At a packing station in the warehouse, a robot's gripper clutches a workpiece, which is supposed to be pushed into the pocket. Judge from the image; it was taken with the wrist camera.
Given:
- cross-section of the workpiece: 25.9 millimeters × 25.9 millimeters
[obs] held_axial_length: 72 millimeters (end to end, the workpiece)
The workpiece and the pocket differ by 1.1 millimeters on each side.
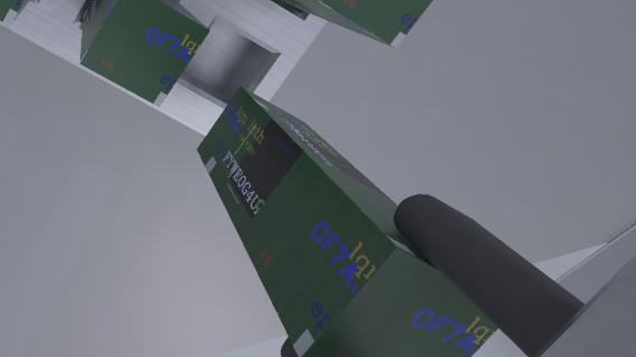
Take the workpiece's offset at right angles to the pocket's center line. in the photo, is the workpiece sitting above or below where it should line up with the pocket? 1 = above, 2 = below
2
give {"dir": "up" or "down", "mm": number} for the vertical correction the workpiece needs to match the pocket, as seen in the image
{"dir": "up", "mm": 12}
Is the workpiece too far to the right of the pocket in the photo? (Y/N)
N
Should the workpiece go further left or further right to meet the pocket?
right
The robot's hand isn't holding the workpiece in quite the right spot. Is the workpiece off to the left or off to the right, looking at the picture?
It's off to the left.
